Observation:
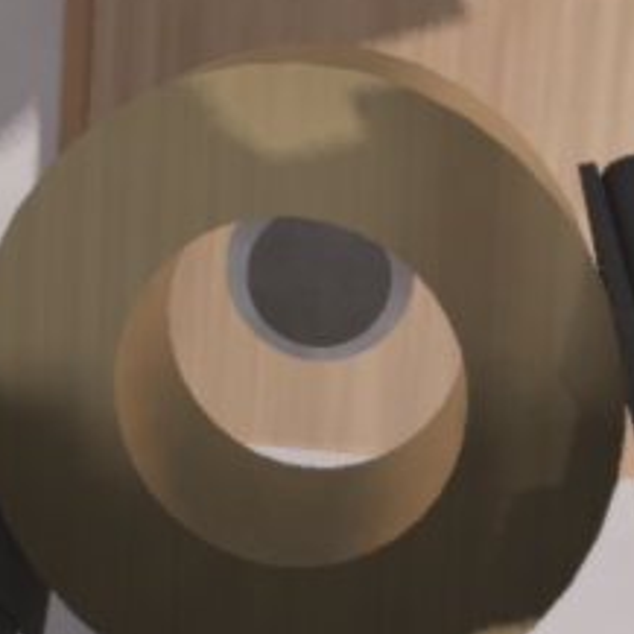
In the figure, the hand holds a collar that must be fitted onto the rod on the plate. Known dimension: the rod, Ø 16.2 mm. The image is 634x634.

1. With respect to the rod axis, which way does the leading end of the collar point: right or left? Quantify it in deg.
4° right

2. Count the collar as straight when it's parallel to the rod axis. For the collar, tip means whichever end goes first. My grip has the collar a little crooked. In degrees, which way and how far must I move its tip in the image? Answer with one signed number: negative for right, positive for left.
4°

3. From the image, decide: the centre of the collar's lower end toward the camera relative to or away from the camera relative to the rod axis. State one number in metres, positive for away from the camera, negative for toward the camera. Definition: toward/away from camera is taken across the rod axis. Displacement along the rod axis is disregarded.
0.0006
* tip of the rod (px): (318, 276)
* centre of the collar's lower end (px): (314, 320)
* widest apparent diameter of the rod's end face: 146 px
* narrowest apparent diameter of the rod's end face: 140 px
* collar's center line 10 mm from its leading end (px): (297, 366)
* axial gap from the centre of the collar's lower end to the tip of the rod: 0.0085 m
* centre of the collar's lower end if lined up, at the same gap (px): (312, 311)
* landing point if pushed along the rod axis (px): (320, 284)
